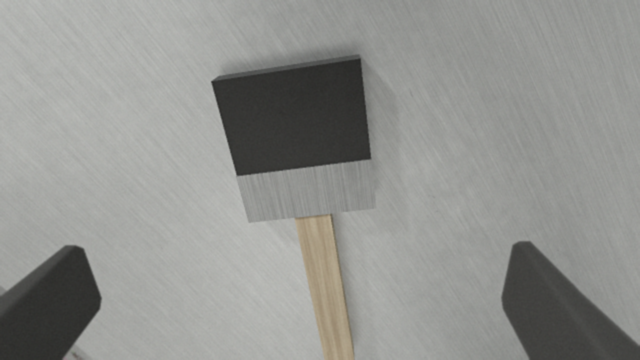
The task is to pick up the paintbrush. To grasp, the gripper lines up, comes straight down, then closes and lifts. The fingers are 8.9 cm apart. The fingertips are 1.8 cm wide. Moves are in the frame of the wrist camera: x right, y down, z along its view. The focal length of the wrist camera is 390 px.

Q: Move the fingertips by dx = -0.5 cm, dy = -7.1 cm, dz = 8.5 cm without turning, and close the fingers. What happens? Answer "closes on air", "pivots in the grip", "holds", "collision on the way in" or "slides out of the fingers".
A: holds
